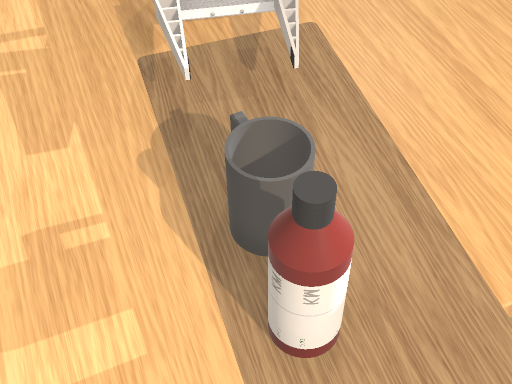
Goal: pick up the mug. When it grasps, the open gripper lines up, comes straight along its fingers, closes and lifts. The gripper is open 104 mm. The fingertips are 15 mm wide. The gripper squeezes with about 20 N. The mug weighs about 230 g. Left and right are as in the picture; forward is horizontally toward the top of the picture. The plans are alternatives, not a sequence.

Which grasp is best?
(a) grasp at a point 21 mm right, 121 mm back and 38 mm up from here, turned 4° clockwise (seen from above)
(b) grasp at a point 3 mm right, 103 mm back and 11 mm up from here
(b)

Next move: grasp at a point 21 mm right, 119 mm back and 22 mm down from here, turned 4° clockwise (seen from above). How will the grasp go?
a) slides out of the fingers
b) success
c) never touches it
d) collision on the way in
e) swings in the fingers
b

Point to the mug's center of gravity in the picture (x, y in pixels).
(266, 188)
